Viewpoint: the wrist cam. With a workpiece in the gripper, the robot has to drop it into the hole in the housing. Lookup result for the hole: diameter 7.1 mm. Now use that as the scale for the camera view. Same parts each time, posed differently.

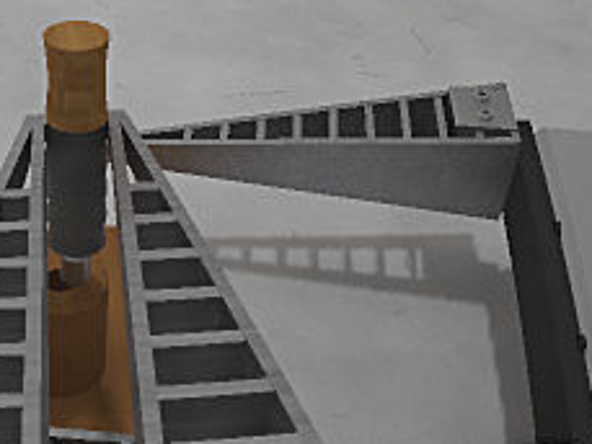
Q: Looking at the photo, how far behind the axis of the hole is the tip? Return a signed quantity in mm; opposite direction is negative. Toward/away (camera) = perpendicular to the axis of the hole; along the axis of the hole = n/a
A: -1
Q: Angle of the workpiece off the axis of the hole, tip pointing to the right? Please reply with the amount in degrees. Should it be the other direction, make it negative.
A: 0
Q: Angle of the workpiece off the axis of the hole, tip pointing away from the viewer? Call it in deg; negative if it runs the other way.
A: 0
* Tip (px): [75, 276]
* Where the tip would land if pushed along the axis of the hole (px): [75, 283]

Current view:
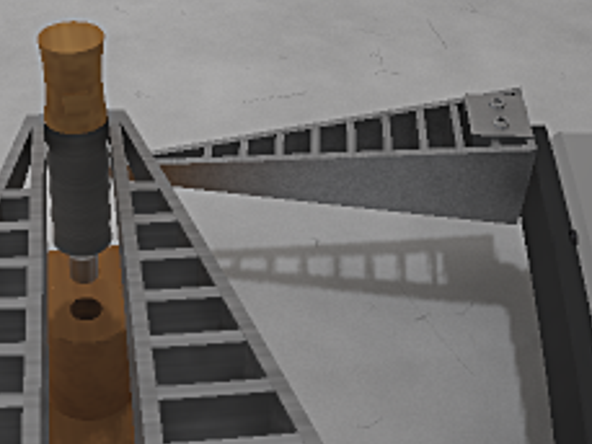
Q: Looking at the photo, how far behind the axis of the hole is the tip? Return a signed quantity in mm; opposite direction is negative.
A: 0
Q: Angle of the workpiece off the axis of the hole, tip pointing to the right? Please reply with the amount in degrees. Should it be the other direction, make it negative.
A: 0
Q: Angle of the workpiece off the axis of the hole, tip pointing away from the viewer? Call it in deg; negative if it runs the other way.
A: 0
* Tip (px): [84, 274]
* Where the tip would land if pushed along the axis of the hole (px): [86, 308]

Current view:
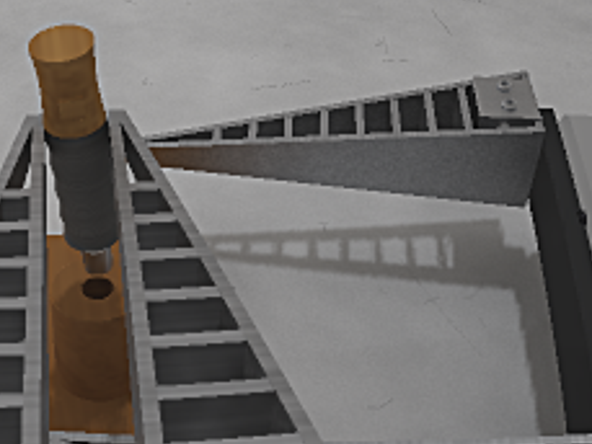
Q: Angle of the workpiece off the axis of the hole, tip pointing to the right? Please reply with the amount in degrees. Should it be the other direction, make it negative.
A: 5
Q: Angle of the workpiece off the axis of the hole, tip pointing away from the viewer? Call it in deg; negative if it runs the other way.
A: 4
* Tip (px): [98, 265]
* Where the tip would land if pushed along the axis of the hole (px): [99, 287]

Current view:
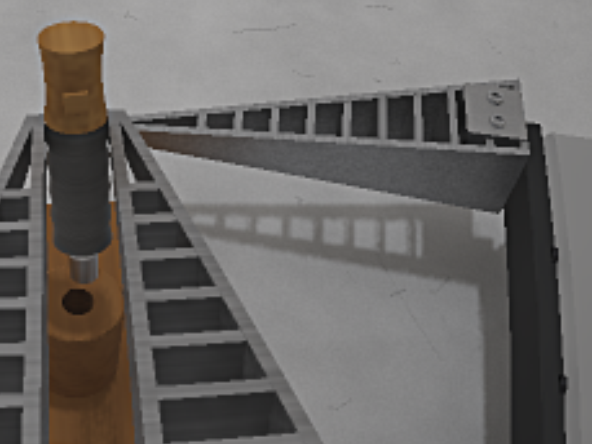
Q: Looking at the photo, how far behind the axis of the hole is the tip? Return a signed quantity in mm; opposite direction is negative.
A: -1
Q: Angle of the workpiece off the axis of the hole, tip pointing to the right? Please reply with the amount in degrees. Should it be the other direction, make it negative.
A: 4
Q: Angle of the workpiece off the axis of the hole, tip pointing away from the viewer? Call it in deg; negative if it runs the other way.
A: -12
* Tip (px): [84, 274]
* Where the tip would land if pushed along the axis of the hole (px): [82, 306]

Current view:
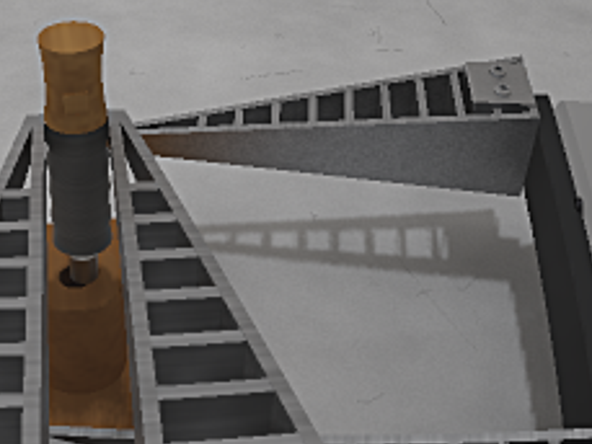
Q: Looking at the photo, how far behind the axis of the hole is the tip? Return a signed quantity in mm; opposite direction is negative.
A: 0
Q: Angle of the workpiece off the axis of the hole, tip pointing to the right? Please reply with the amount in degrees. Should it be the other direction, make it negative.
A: 0
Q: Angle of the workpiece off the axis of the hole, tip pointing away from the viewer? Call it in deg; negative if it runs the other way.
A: 0
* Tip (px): [84, 274]
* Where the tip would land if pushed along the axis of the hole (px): [84, 275]

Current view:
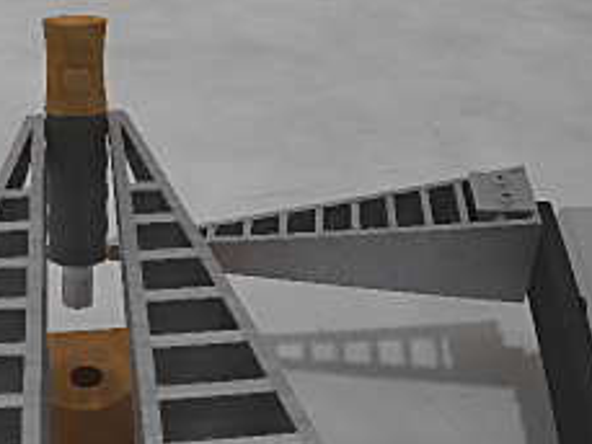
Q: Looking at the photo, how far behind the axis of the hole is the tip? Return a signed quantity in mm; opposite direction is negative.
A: -1
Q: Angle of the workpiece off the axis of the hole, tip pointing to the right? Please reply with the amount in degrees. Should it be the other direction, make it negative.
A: -1
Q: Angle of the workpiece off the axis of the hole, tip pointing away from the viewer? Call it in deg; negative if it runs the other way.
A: -10
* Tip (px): [77, 302]
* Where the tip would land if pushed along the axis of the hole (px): [80, 378]

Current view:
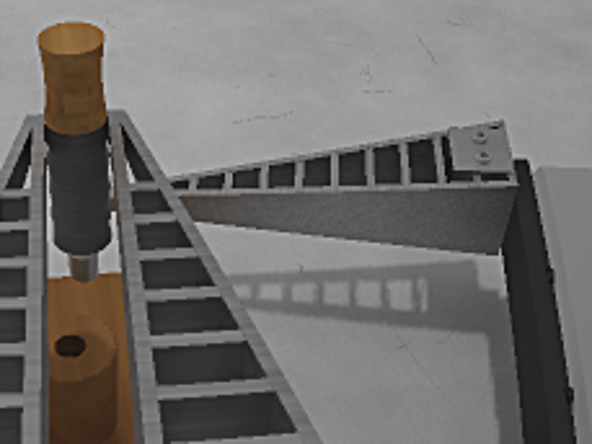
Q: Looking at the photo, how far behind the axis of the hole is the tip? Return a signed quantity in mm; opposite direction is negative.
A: 2
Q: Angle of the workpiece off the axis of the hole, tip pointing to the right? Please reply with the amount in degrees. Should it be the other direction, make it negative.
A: 0
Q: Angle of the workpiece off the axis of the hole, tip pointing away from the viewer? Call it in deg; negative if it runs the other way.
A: 0
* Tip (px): [84, 272]
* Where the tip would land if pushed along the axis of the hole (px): [87, 337]

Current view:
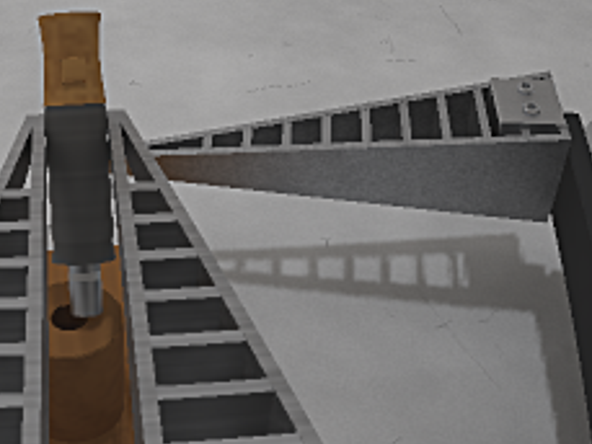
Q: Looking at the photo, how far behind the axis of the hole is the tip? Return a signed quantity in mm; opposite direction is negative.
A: -1
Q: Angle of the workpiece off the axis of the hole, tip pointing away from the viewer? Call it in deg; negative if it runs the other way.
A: -32
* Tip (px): [86, 313]
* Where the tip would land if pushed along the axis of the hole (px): [87, 319]
